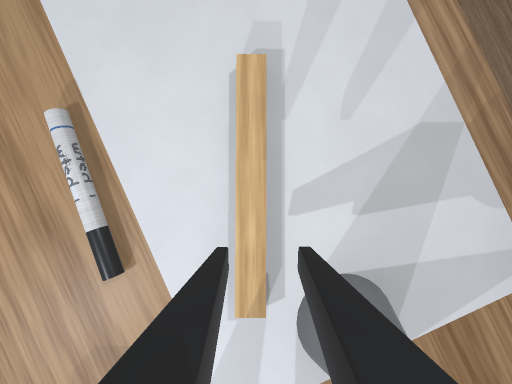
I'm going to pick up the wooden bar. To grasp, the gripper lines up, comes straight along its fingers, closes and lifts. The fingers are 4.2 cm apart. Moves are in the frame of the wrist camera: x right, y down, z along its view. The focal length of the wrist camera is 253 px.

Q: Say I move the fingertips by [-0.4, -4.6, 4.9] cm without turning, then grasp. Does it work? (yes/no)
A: yes

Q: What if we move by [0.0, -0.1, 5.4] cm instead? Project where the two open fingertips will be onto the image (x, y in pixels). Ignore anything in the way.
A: [235, 239] and [286, 239]
